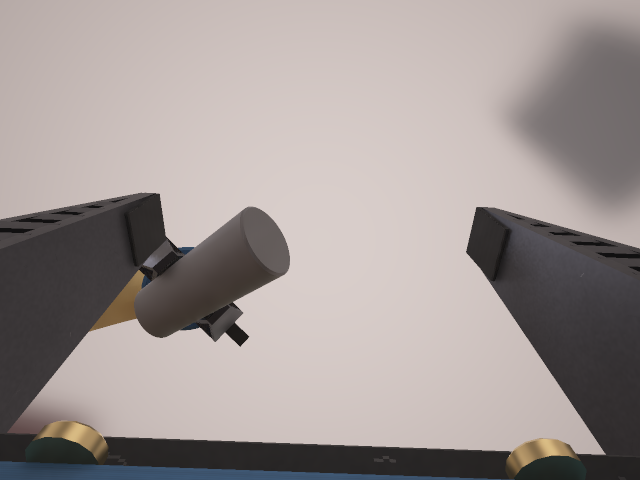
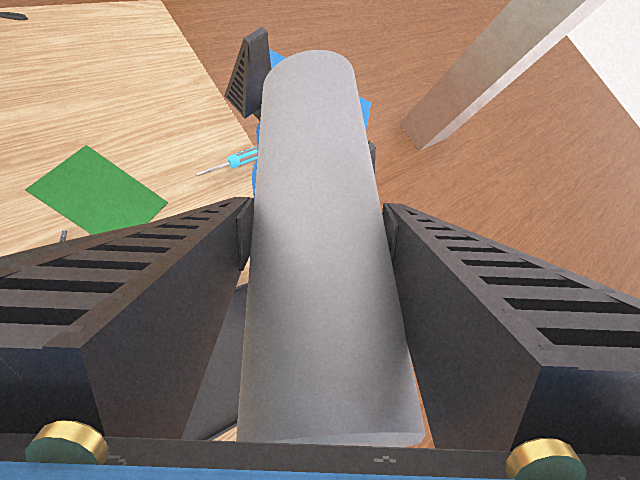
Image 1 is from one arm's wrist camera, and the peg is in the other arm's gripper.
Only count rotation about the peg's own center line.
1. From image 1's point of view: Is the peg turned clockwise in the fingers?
yes
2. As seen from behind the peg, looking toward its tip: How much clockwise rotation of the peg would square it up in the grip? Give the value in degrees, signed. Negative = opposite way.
18
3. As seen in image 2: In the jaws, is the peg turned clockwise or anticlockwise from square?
anticlockwise
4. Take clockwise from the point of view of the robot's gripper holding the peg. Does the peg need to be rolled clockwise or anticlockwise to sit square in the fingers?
clockwise
